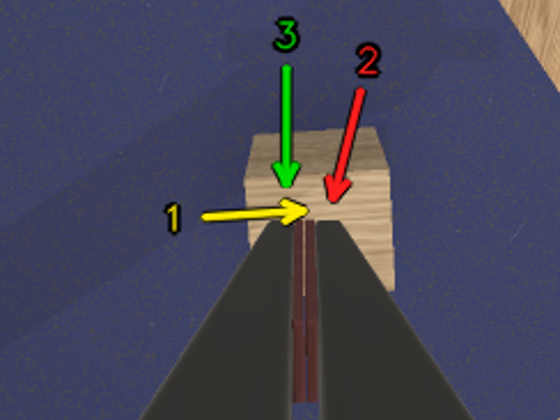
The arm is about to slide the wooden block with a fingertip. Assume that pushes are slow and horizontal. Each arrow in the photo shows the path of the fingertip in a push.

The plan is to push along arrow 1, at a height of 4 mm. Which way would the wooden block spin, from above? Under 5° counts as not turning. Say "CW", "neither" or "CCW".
CCW

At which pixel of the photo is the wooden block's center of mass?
(319, 206)

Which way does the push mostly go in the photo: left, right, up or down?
right

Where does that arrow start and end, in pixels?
From (205, 217) to (302, 210)
